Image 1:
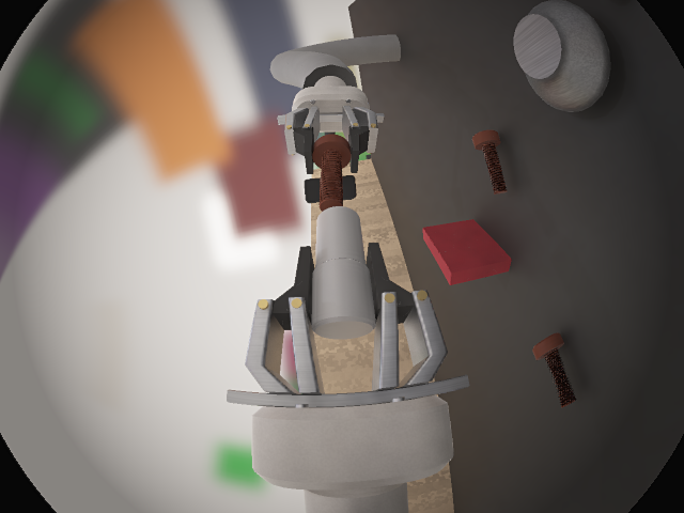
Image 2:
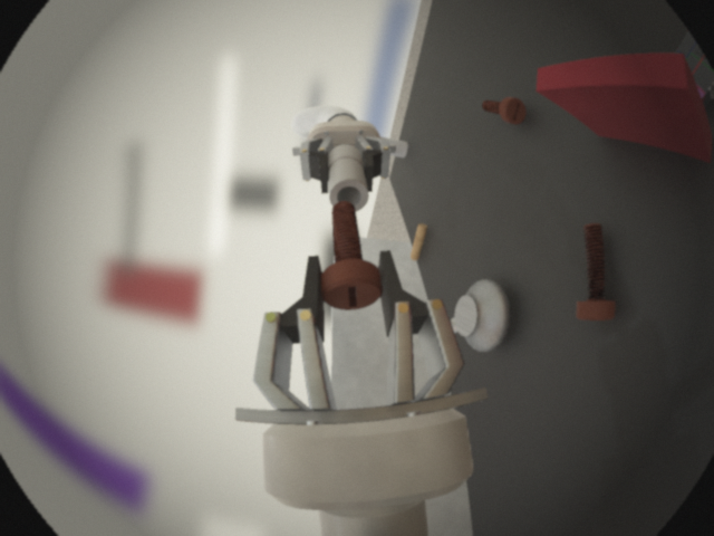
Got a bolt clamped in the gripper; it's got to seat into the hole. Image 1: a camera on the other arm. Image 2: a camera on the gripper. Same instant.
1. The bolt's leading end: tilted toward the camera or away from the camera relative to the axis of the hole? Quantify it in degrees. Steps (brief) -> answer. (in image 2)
Leading end at (343, 209)
50 mm back along its center line: (350, 273)
If it were straight, that would be at (347, 265)
The difference has a component of 9.3 px away from the camera
At about 1.35 px/mm, that's 9.3 / 1.35 = 6.9 mm
Its rear end leans asin(6.9 / 50) = 8° that way, so its leading end points toward the camera
Answer: 8° toward
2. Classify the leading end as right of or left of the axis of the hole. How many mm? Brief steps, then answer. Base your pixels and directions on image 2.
Leading end at (343, 209), hole at (349, 197)
Gap along the axis ≈ 10.3 mm
Pushed straight in, it lands at (342, 201)
Its miss has a component of 6.6 px left
Scale that way ≈ 1.48 px/mm
Offset = 6.6 / 1.48 = 4.5 mm
Answer: 4.5 mm left
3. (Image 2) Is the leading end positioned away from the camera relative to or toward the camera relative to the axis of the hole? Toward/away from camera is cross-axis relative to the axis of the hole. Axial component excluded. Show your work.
Image 2: leading end at (343, 209), hole at (349, 197)
Image 1: leading end at (331, 207), hole at (338, 221)
Let g be the gap along the axis, d the offset away from image 2's camera, and s the offset to the right in image 2
s ≈ -4.5 mm
In image 2 it looks 7.7 mm out along the axis: 0.51 g + 0.86 d + 0.02 s = 7.7
In image 1 it looks 9.7 mm out along the axis: 0.72 g + 0.7 d - 0.05 s = 9.7
Solving: g = 10.3 mm, d = 3.0 mm
Answer: Away
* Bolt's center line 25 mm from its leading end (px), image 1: (331, 180)
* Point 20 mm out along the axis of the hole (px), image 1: (337, 201)
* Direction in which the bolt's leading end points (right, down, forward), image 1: [0.02, 0.87, -0.49]
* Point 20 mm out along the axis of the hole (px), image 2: (350, 213)
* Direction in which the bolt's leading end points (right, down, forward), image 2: [-0.11, -0.80, 0.60]
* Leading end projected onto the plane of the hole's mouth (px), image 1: (331, 218)
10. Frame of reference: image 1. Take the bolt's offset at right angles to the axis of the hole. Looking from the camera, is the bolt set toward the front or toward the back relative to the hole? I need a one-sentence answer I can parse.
It is set toward the front.
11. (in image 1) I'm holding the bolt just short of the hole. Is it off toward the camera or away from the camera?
It's off toward the camera.
